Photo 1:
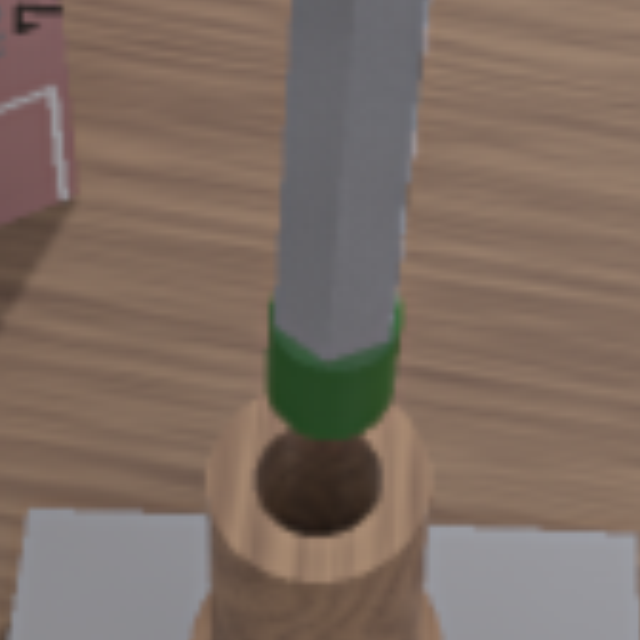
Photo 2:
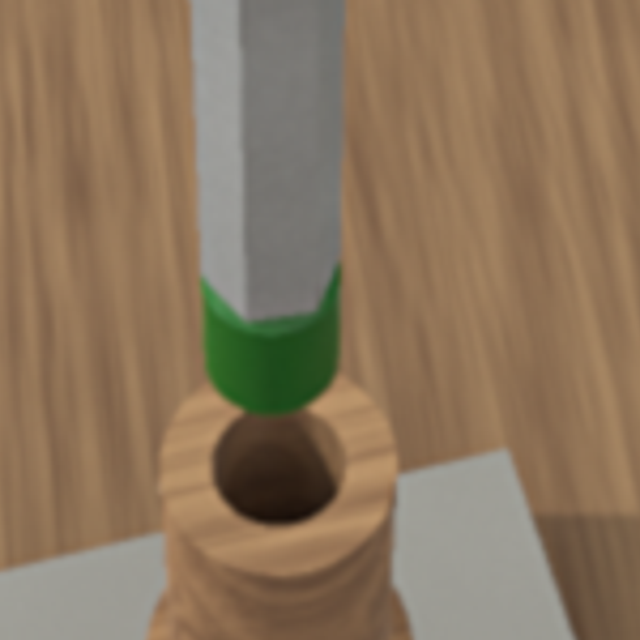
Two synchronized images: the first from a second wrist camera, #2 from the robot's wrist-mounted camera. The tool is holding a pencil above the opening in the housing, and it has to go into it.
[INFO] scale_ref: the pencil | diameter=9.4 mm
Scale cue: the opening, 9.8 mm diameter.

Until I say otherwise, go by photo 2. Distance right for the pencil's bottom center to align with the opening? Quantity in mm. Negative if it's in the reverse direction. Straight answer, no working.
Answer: 0.4
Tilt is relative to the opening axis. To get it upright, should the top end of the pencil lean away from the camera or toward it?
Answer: toward
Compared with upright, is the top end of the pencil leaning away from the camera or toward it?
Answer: away
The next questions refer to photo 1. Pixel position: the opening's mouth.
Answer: (318, 478)
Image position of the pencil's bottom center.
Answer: (329, 390)
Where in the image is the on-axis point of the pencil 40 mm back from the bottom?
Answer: (357, 53)
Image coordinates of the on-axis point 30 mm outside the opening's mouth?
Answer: (322, 253)
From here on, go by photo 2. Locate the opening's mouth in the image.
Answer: (278, 464)
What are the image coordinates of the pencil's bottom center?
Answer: (272, 364)
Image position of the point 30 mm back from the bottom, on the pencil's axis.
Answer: (269, 86)
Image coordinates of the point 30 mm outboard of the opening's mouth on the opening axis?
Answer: (277, 221)
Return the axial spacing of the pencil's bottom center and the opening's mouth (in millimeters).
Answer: 12.2 mm
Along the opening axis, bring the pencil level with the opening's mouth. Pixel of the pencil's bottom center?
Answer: (273, 457)
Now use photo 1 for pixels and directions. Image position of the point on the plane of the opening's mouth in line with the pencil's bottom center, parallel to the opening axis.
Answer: (328, 476)
